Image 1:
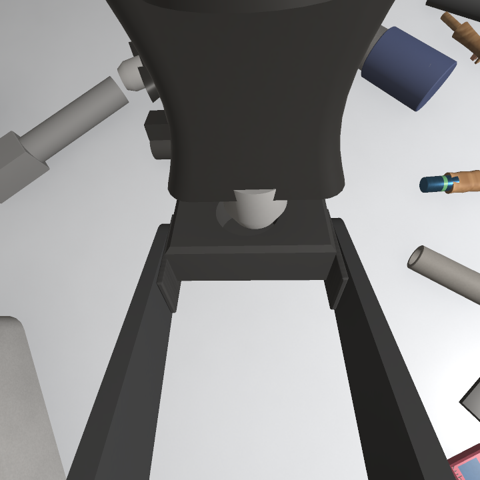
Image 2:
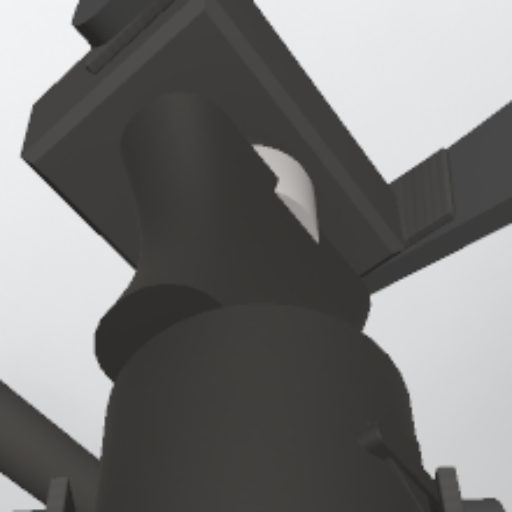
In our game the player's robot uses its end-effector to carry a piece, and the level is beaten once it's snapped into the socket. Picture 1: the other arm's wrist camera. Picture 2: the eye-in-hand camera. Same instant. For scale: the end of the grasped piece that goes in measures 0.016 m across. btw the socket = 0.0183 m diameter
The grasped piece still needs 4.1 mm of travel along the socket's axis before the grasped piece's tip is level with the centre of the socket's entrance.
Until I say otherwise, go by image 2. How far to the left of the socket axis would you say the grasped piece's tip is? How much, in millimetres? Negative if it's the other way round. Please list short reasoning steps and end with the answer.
Leading end at (252, 187), socket at (236, 202)
Gap along the axis ≈ 4.1 mm
Pushed straight in, it lands at (251, 170)
Its miss has a component of 16.2 px to the right
Scale that way ≈ 7.38 px/mm
Offset = 16.2 / 7.38 = 2.2 mm
Answer: -2.2
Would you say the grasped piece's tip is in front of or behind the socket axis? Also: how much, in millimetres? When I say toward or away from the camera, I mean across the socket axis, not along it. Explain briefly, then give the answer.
Image 2: leading end at (252, 187), socket at (236, 202)
Image 1: leading end at (255, 212), socket at (247, 210)
Let g be the gap along the axis, d the offset away from image 2's camera, and s the offset to the right in image 2
s ≈ 2.2 mm
In image 2 it looks -1.8 mm out along the axis: 0.51 g + 0.86 d - 0.01 s = -1.8
In image 1 it looks 2.0 mm across the axis (right is positive): -0.76 d - 0.64 s = 2.0
Solving: g = 4.1 mm, d = -4.5 mm
Answer: 4.5 mm in front
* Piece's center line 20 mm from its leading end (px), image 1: (254, 147)
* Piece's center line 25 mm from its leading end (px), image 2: (254, 302)
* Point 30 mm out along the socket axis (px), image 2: (236, 339)
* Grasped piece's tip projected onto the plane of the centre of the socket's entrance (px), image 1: (255, 222)
